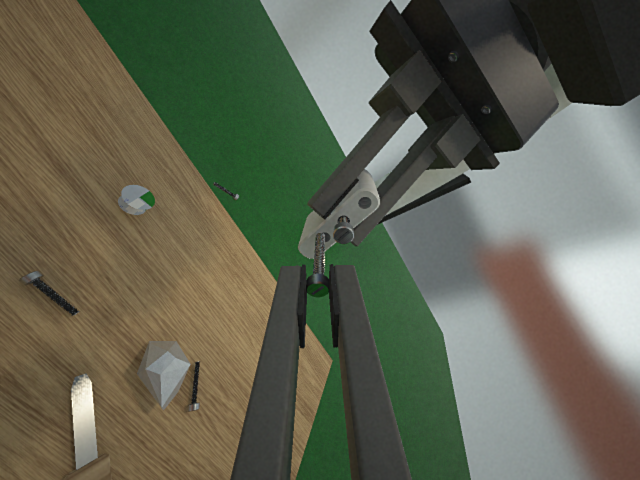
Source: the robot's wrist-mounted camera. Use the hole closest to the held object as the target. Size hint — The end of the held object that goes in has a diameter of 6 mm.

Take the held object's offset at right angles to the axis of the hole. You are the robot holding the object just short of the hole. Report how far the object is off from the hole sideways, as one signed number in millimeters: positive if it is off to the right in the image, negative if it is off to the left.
-2.7 mm
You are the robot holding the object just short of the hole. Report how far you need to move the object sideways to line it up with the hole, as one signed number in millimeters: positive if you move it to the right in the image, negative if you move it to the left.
+2.7 mm
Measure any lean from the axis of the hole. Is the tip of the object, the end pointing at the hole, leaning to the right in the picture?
No
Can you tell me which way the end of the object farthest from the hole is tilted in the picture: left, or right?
Right
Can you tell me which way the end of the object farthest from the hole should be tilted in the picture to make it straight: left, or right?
Left
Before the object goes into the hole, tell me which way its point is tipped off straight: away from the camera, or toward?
Toward
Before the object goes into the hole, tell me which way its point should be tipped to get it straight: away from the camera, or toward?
Away
